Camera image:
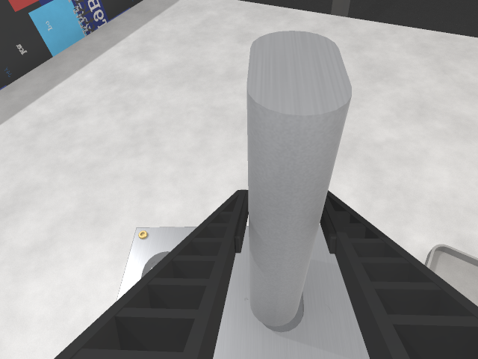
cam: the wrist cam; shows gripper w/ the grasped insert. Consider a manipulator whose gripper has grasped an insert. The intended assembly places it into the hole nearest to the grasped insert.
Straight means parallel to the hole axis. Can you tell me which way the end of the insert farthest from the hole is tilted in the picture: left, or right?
Right
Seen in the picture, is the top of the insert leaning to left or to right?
right
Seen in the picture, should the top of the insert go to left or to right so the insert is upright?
left
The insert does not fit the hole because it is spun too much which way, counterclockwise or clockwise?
clockwise
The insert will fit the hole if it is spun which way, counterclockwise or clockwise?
counterclockwise
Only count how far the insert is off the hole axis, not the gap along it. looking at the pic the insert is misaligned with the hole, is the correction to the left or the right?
to the right
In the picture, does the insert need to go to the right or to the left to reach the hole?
It needs to go to the right.
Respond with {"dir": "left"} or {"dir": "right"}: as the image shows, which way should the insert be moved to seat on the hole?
{"dir": "right"}
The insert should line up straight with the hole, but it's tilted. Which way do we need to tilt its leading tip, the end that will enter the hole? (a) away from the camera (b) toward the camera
a
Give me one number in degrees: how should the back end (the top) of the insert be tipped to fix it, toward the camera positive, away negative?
+5°
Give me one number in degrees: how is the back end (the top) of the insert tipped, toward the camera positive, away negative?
-5°
